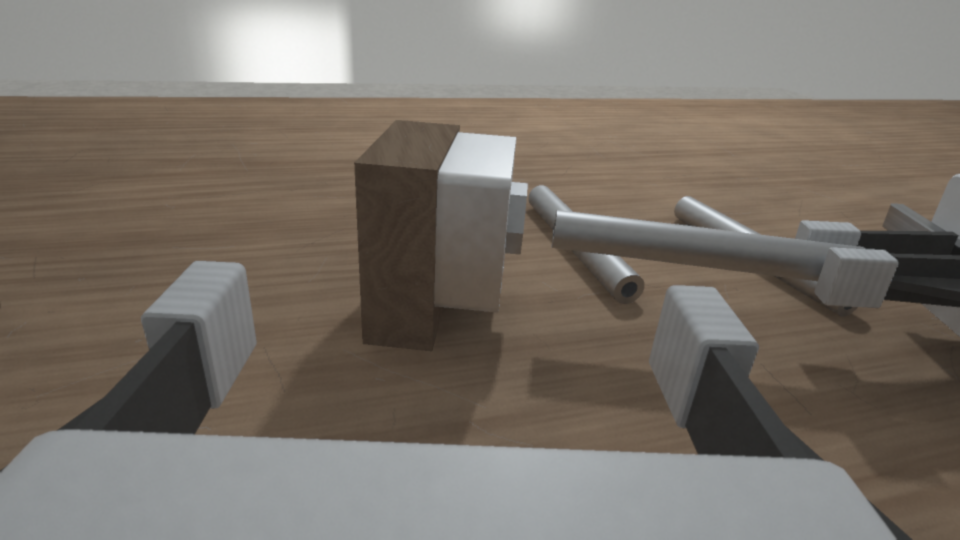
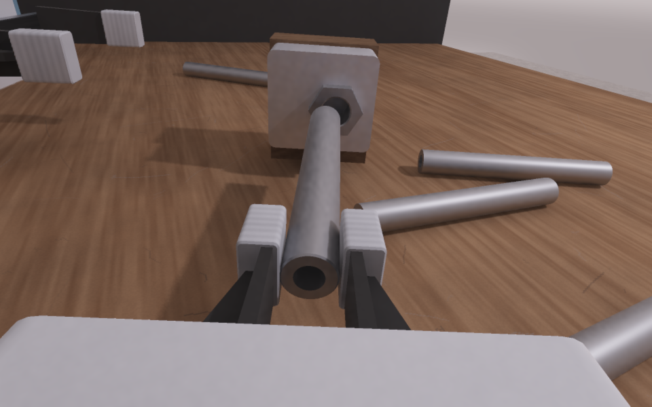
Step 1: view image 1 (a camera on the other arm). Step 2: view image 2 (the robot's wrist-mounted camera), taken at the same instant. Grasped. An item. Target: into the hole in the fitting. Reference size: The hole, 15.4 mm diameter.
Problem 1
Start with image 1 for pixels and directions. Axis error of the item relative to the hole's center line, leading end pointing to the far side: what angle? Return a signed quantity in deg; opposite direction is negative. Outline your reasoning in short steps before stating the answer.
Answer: Leading end at (554,229)
50 mm back along its center line: (682,244)
If it were straight, that would be at (681,240)
The difference has a component of 0.9 px to the near side
At about 0.77 px/mm, that's 0.9 / 0.77 = 1.2 mm
Its back end leans asin(1.2 / 50) = 1° that way, so its leading end points to the far side
Final answer: 1
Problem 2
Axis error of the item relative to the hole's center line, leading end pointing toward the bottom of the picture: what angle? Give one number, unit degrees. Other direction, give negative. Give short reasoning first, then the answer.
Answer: Leading end at (554,229)
50 mm back along its center line: (682,244)
If it were straight, that would be at (681,240)
The difference has a component of 3.9 px toward the bottom of the picture
At about 2.56 px/mm, that's 3.9 / 2.56 = 1.5 mm
Its back end leans asin(1.5 / 50) = 2° that way, so its leading end points toward the top of the picture
Final answer: -2
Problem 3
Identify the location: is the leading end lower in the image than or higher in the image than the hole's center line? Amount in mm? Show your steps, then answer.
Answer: Leading end at (554,229), hole at (524,219)
Gap along the axis ≈ 12.2 mm
Pushed straight in, it lands at (523,226)
Its miss has a component of 7.2 px toward the bottom of the picture
Scale that way ≈ 2.5 px/mm
Offset = 7.2 / 2.5 = 2.9 mm
Final answer: 2.9 mm lower
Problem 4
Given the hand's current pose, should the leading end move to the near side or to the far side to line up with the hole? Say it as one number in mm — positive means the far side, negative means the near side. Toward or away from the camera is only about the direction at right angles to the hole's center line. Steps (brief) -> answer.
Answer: Image 1: leading end at (554,229), hole at (524,219)
Image 2: leading end at (325,120), hole at (335,112)
Let g be the gap along the axis, d the offset away from image 1's camera, and s the offset downward in image 1
s ≈ 2.9 mm
In image 1 it looks 12.3 mm out along the axis: 1.0 g - 0.02 d = 12.3
In image 2 it looks -5.5 mm across the axis (right is positive): 0.86 d - 0.52 s = -5.5
Solving: g = 12.2 mm, d = -4.6 mm
Final answer: 4.6
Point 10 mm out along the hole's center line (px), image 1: (548,221)
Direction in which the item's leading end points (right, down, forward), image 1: [-0.99, -0.13, 0.07]
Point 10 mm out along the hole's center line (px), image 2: (336,118)
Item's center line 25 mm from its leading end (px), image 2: (323,139)
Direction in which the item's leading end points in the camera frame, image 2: [0.03, -0.52, 0.85]
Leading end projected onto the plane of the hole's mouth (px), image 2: (325,113)
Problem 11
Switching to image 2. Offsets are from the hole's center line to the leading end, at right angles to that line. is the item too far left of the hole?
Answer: yes
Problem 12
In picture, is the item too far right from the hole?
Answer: No
